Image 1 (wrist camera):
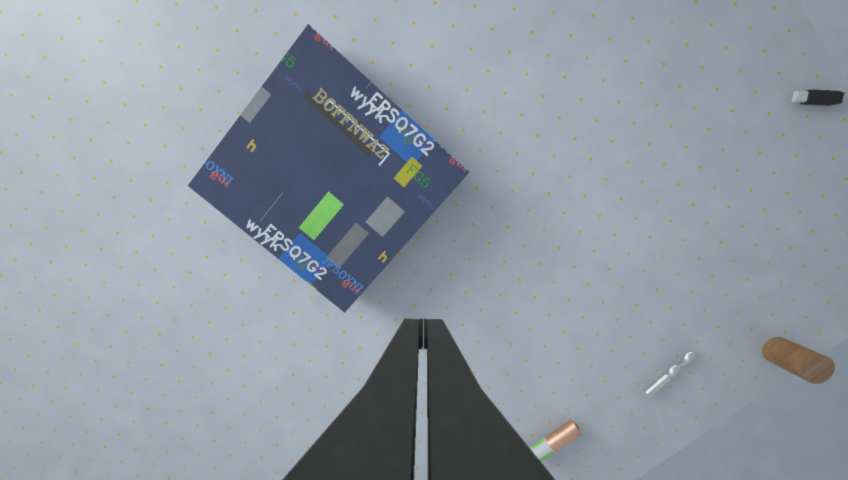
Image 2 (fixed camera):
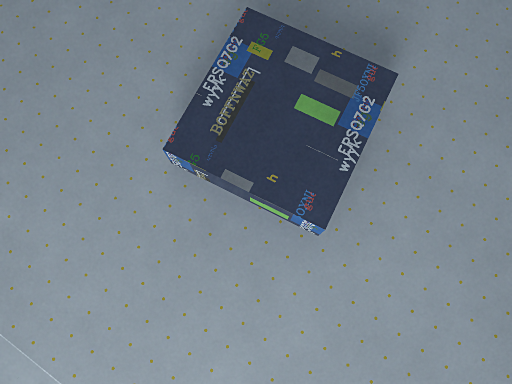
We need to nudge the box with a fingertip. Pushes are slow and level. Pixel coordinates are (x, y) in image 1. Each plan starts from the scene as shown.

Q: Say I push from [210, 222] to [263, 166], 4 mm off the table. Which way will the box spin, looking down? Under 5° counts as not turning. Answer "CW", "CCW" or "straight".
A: CW

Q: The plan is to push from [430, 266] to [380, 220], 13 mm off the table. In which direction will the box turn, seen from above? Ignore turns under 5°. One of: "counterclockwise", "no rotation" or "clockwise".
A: no rotation

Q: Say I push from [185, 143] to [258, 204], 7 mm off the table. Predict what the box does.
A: It slides, and turns counterclockwise by about 20° (seen from above).

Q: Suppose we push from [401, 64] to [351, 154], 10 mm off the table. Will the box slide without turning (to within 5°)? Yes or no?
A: Yes

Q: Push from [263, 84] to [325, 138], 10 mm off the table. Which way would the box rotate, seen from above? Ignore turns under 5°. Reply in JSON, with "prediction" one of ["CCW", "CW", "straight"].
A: {"prediction": "CW"}

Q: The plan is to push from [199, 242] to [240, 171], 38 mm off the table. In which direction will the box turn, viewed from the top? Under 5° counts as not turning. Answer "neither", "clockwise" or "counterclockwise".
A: clockwise

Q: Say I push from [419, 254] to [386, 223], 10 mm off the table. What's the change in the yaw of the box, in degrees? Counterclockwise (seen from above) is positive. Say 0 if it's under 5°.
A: 0

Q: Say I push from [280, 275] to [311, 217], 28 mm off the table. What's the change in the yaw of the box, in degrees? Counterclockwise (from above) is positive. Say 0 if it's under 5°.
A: 0

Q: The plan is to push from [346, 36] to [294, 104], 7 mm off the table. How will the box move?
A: It slides, and turns counterclockwise by about 25° (seen from above).
